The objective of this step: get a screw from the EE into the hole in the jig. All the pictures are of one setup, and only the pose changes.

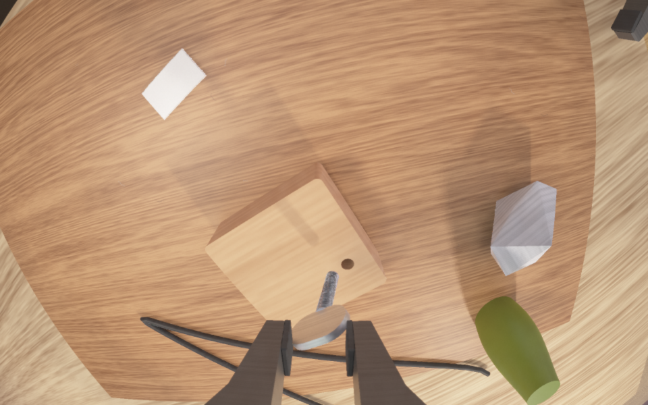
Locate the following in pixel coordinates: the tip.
(332, 275)
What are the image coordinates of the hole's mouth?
(347, 264)

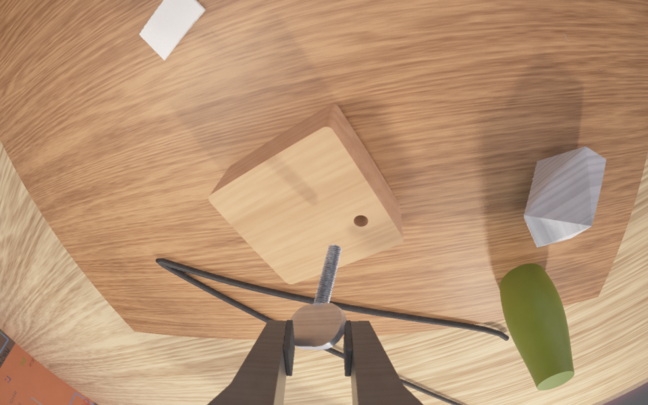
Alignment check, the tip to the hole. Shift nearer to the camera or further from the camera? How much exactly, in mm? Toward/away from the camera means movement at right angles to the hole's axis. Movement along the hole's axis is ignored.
6.2 mm nearer
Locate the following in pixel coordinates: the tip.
(335, 248)
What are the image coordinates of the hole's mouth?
(360, 221)

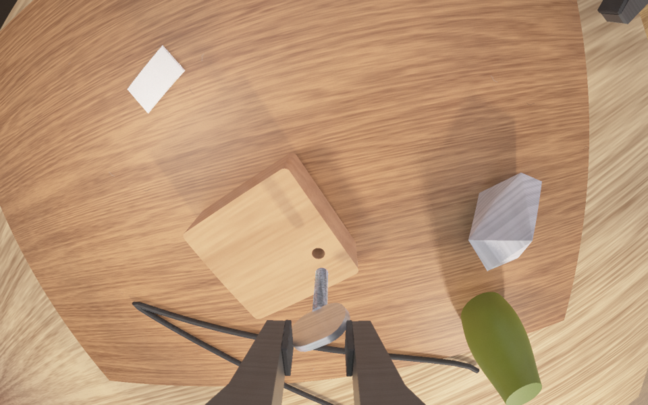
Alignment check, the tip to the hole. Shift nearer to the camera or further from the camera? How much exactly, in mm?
1.8 mm nearer
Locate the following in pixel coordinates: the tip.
(321, 272)
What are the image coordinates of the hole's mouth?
(318, 253)

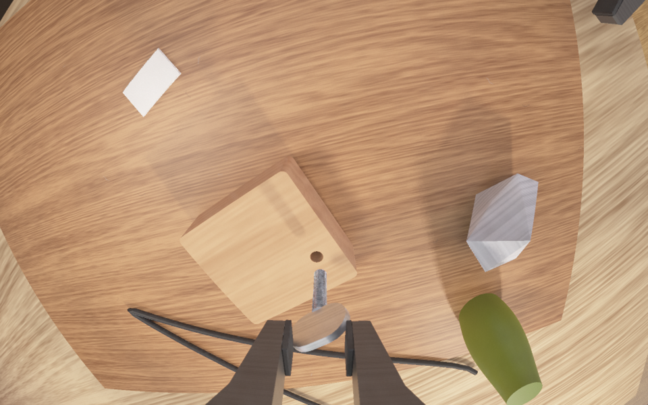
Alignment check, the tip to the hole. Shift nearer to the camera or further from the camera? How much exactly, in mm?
2.1 mm nearer
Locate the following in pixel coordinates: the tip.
(320, 273)
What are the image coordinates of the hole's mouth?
(316, 256)

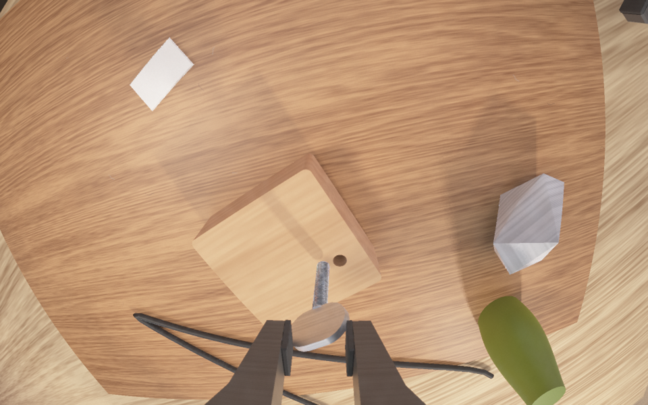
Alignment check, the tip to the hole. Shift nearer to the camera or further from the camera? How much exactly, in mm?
0.5 mm nearer
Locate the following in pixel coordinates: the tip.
(323, 265)
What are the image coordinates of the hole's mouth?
(339, 260)

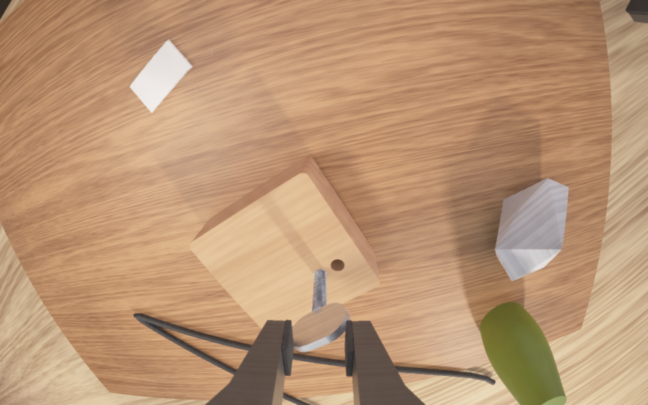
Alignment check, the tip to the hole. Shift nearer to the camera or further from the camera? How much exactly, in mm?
5.0 mm nearer
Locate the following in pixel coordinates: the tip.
(320, 273)
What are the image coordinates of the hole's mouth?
(337, 265)

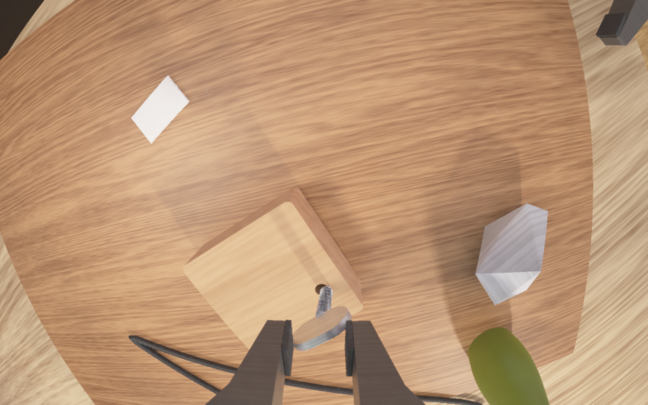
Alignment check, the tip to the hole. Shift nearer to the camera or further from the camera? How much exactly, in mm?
0.1 mm nearer
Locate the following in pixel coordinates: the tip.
(326, 291)
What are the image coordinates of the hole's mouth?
(321, 289)

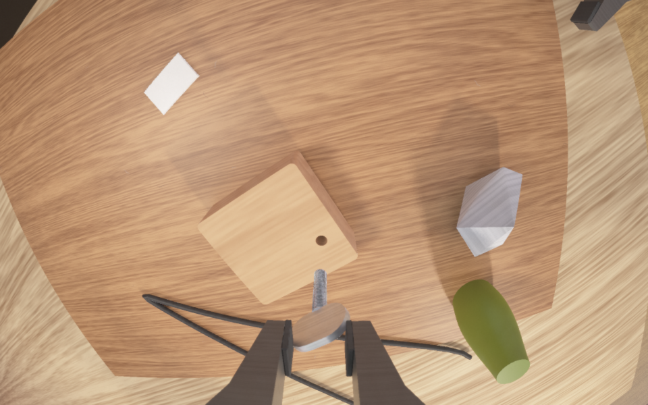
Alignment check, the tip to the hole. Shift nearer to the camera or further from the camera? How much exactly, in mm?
0.0 mm
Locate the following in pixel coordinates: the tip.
(320, 273)
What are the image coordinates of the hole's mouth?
(321, 240)
